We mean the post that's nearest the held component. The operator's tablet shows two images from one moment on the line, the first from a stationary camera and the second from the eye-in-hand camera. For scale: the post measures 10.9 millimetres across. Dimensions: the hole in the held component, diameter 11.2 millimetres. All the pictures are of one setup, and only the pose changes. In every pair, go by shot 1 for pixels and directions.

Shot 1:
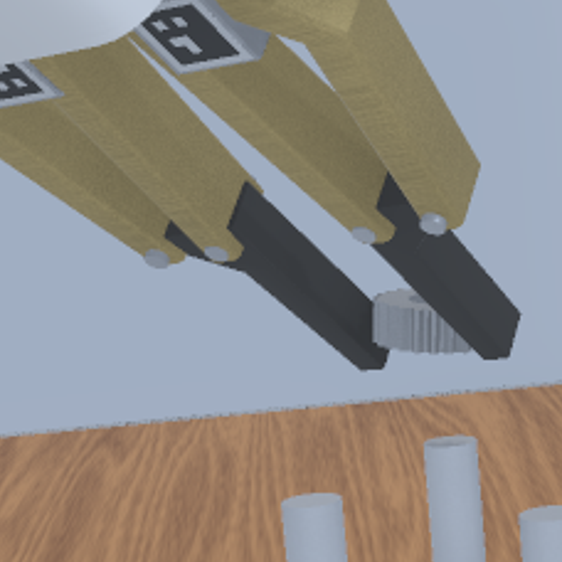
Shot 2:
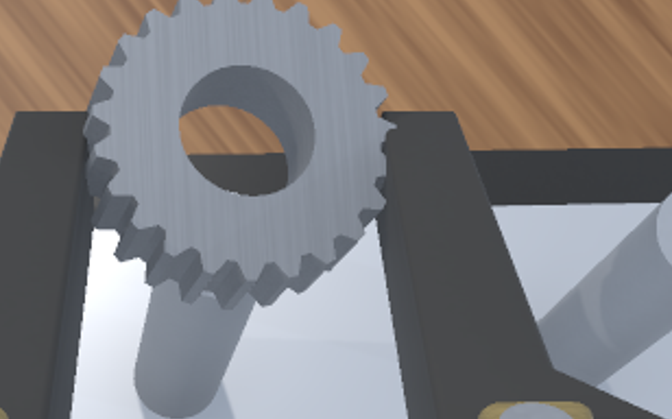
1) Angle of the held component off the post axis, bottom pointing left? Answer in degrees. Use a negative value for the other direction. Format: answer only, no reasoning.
5.8
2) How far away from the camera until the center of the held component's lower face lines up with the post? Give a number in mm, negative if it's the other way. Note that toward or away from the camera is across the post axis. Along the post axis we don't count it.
-1.0
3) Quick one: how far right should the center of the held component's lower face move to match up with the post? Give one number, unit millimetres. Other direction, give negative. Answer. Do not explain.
1.4
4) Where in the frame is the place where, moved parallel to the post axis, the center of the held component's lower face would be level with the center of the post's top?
(443, 440)

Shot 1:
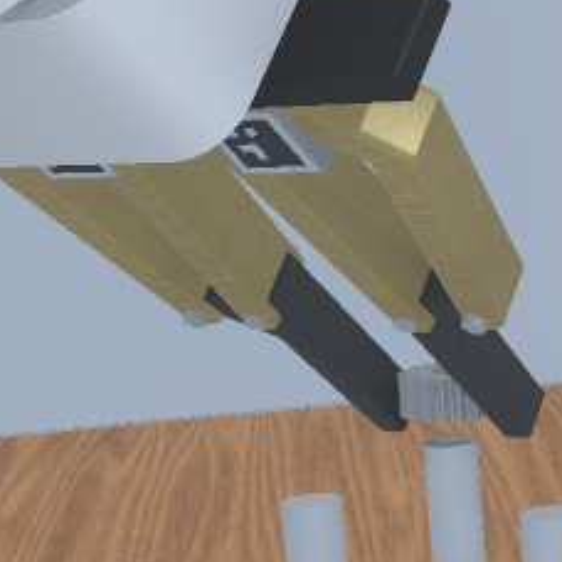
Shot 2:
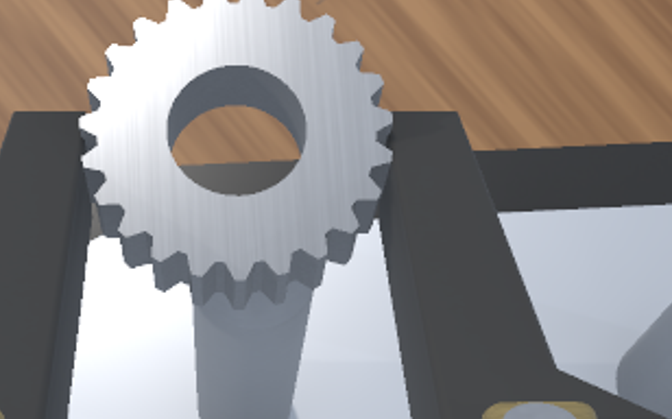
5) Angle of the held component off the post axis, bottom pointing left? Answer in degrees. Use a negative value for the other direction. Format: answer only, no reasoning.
0.0
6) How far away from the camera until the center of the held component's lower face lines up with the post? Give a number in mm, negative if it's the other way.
-7.0
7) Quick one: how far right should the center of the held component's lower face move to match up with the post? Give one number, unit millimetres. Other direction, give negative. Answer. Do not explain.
-2.9
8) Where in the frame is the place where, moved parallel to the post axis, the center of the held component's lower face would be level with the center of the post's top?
(463, 433)

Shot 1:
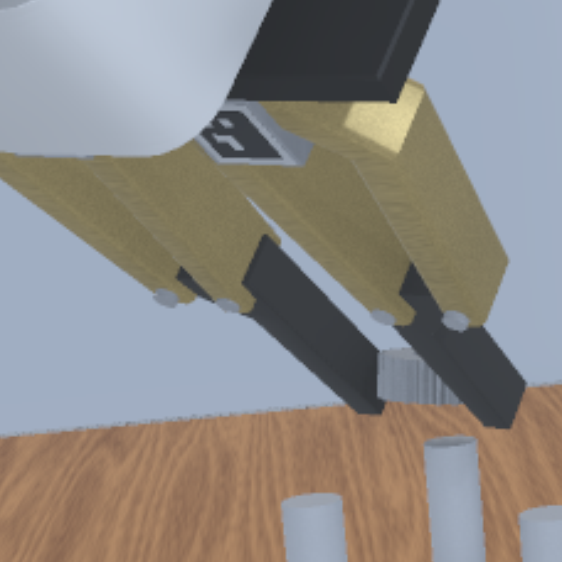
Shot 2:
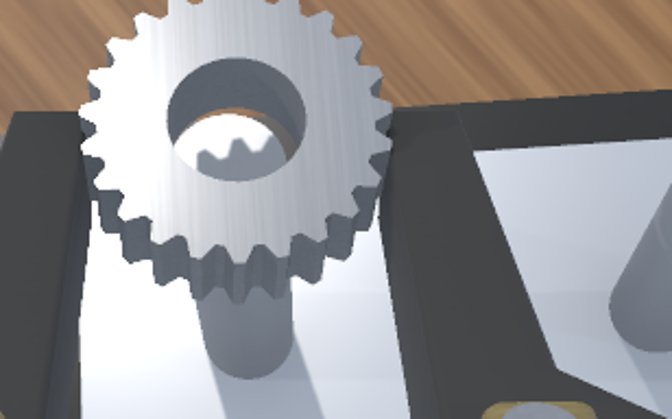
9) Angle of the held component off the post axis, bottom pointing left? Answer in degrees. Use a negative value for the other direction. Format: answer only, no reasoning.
5.3
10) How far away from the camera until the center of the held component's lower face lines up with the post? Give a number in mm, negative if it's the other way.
3.7
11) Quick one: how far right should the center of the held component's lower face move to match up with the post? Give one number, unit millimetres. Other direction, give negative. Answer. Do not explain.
1.2
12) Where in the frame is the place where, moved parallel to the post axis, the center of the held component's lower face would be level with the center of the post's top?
(444, 445)

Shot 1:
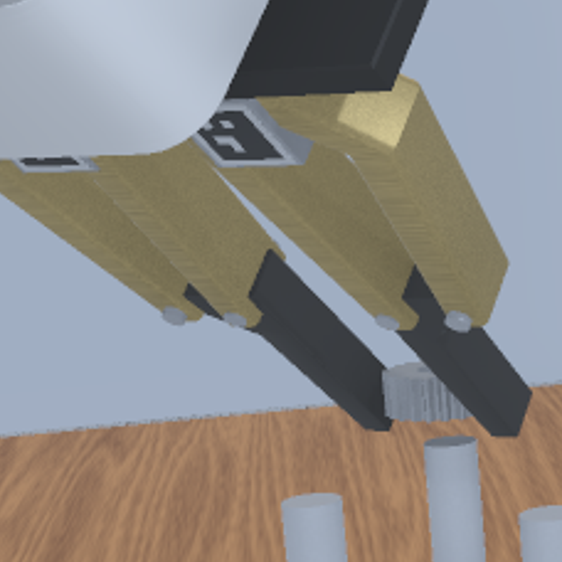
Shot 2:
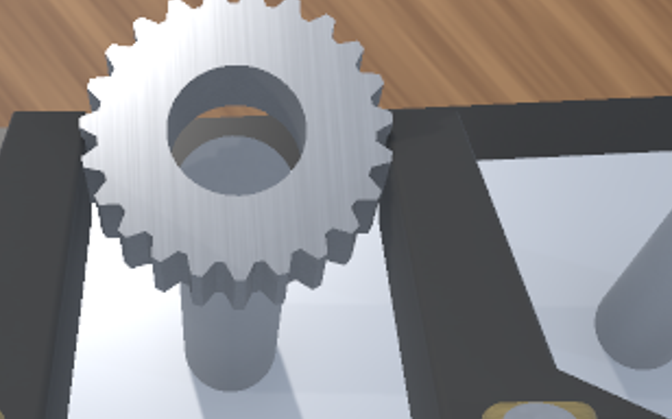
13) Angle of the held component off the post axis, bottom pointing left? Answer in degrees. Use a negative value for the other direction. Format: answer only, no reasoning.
0.0
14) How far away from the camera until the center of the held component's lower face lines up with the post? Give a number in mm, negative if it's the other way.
0.0
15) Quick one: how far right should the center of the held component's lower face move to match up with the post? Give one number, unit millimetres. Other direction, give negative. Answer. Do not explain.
0.0
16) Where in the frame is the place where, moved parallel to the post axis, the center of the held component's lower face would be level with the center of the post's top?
(449, 441)
